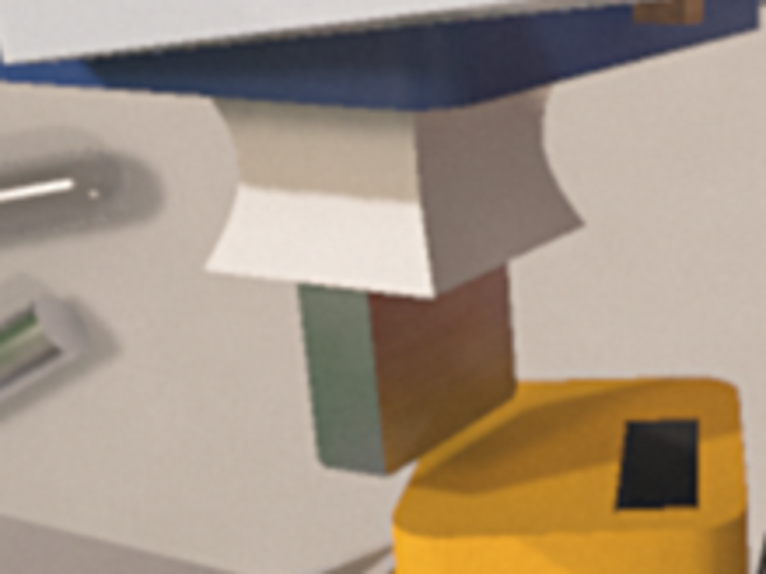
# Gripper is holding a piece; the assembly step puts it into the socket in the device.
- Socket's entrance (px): [659, 461]
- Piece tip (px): [424, 431]
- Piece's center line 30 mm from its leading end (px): [395, 117]
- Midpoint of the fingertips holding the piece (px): [335, 17]
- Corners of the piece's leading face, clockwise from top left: [324, 467], [456, 390], [513, 398], [388, 478]
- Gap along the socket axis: 3.4 mm
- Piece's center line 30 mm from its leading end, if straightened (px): [398, 117]
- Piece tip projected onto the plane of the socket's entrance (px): [427, 464]
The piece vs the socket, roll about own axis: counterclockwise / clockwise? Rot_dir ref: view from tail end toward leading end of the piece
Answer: Clockwise
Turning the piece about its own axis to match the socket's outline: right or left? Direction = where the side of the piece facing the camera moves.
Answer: Right
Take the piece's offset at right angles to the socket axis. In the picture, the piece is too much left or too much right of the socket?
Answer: Too much left
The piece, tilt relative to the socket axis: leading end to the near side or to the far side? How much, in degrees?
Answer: 0°
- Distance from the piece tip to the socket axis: 22.1 mm
